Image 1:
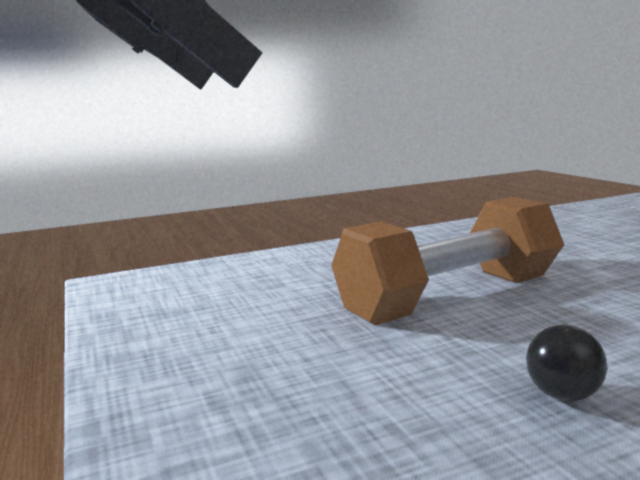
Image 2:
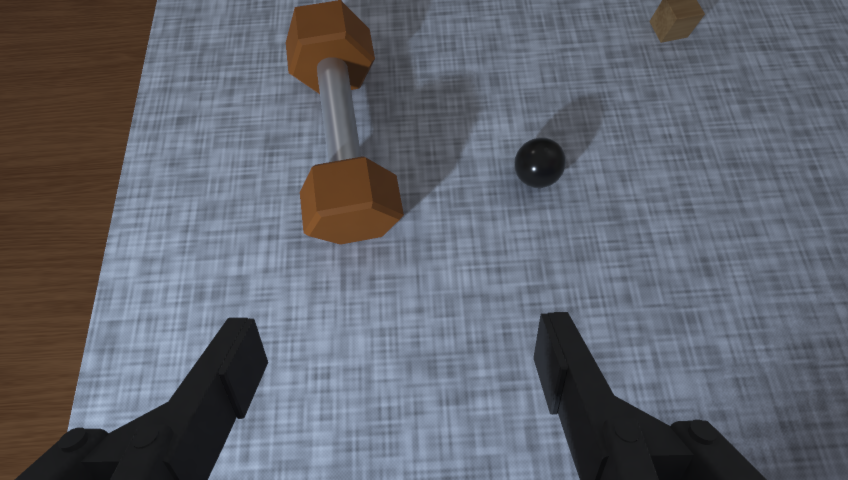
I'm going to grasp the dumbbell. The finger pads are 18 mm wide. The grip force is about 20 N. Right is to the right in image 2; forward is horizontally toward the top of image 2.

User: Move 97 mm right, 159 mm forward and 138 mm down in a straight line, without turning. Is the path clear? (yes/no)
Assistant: yes
